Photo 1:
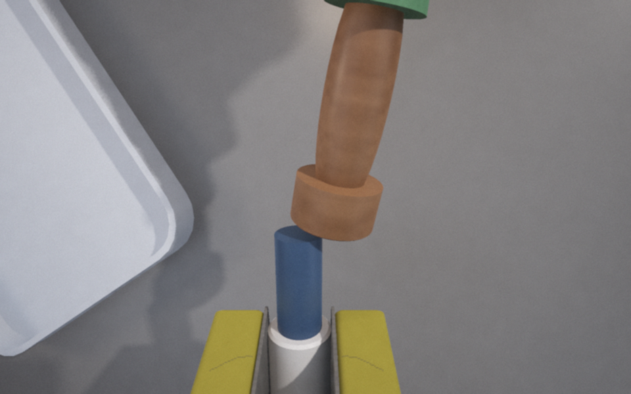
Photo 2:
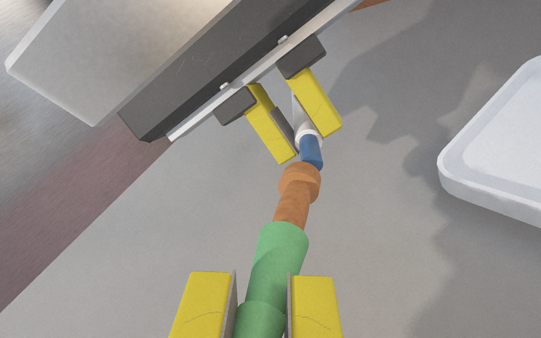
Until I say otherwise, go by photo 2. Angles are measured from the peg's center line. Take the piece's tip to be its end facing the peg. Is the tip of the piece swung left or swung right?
It's swung right.
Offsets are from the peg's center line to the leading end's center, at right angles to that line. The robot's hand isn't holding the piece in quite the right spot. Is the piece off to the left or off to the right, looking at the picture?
It's off to the left.
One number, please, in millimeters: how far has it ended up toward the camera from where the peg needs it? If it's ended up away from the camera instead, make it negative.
-5 mm
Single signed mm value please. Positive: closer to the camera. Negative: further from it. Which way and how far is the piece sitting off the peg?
-5
